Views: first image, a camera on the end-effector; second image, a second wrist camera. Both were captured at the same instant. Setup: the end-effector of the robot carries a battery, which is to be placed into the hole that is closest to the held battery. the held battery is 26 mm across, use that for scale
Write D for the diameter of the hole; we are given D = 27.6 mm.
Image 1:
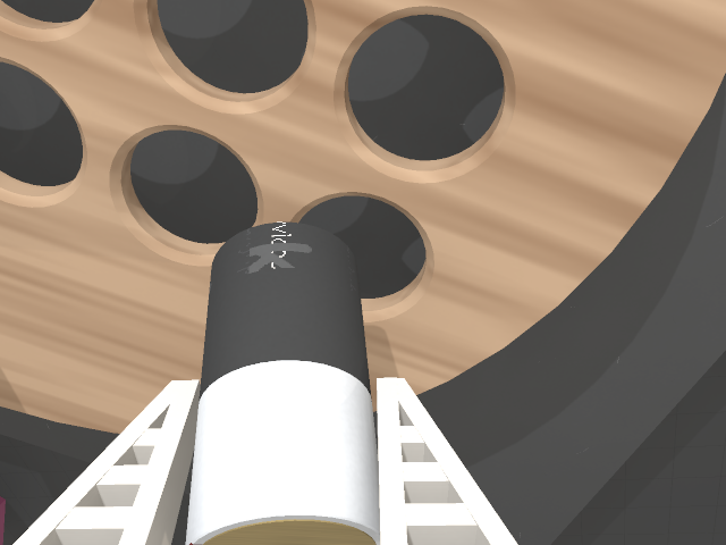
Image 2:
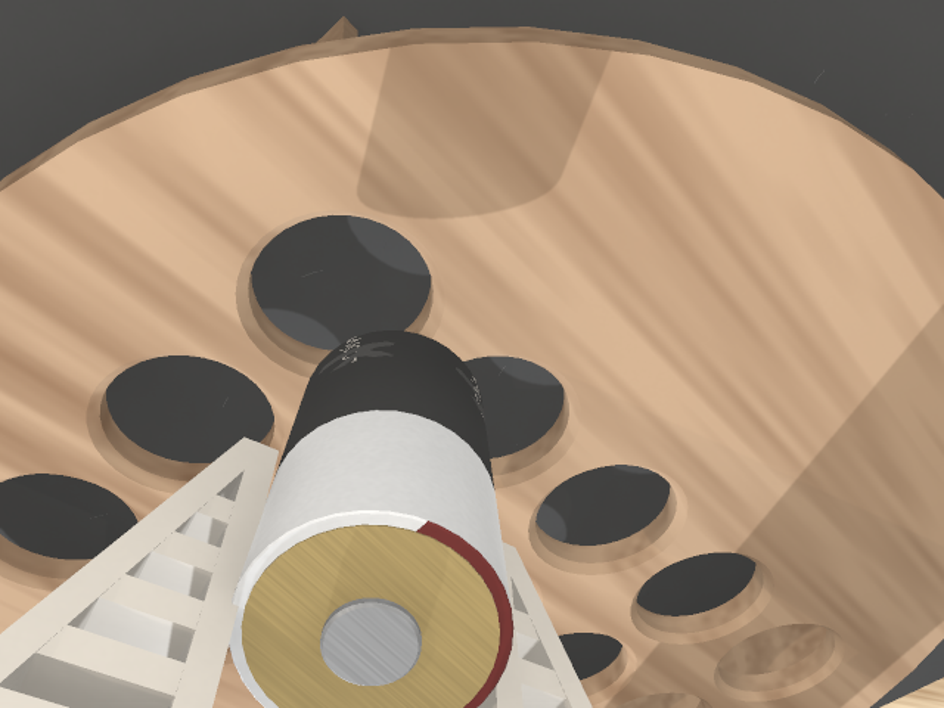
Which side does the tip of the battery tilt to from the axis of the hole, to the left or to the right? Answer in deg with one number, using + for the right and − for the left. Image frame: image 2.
4

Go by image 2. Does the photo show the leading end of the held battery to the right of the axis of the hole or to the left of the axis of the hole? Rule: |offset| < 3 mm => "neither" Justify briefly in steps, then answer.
Tip at [393, 414], hole at [341, 302]
Gap along the axis ≈ 14.2 mm
Pushed straight in, it lands at [390, 355]
Its miss has a component of 47.1 px to the right
Scale that way ≈ 6.58 px/mm
Offset = 47.1 / 6.58 = 7.2 mm
=> Right

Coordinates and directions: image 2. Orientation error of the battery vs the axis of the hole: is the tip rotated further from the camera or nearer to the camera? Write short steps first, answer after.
If it were straight, the battery would be seen about 41° from end-on
It's seen about 24° from end-on
Its tail end leans 41 - 24 = 17° nearer to the camera, so its tip points further from the camera
=> Further

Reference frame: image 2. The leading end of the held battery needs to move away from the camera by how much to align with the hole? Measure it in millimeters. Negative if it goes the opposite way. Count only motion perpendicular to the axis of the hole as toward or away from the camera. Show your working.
Image 2: tip at [393, 414], hole at [341, 302]
Image 1: tip at [285, 273], hole at [356, 261]
Let g be the gap along the axis, d the offset away from image 2's camera, and s the offset to the right in image 2
s ≈ 7.2 mm
In image 2 it looks 15.9 mm out along the axis: 0.56 g + 0.83 d - 0.04 s = 15.9
In image 1 it looks 5.1 mm out along the axis: 0.56 g - 0.65 d + 0.52 s = 5.1
Solving: g = 14.1 mm, d = 10.0 mm
=> -10.0
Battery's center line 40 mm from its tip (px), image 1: [286, 485]
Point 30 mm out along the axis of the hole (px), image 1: [332, 361]
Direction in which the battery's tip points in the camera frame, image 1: [-0.08, -0.73, 0.67]
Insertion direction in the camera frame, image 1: [0.12, -0.56, 0.82]
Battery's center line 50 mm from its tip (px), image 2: [371, 638]
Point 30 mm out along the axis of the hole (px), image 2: [339, 439]
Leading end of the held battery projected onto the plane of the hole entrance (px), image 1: [301, 233]
